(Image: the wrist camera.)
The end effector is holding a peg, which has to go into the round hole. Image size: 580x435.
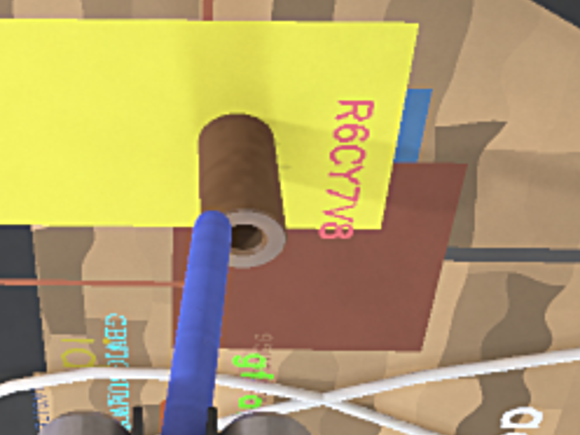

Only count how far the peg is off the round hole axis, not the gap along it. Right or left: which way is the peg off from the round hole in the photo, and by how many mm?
Left, 4 mm

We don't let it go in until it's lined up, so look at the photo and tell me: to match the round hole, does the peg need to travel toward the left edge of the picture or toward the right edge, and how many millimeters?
Toward the right edge, 4 mm

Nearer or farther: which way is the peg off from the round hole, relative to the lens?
Nearer

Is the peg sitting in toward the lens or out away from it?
in

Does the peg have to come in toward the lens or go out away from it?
out

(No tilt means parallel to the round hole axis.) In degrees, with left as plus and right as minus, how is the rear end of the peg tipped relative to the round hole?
+8°

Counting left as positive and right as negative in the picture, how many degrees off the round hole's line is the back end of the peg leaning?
8°

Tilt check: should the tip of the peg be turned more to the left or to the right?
left
